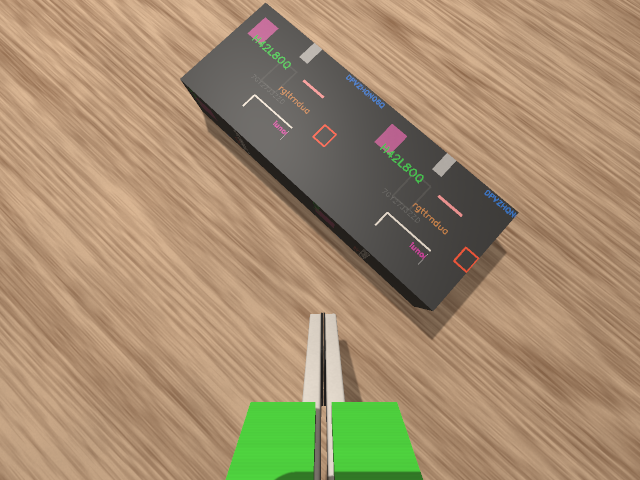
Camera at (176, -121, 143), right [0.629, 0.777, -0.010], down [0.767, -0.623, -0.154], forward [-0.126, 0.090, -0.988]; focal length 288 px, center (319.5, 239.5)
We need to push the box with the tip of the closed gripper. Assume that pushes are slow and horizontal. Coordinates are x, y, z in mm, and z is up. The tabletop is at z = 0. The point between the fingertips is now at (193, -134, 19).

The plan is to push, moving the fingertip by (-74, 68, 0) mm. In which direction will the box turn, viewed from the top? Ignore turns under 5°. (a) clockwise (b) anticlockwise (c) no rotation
c

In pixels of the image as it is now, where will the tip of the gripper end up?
(335, 114)

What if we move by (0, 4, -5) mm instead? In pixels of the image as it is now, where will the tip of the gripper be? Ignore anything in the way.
(329, 328)

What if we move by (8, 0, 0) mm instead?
(335, 352)
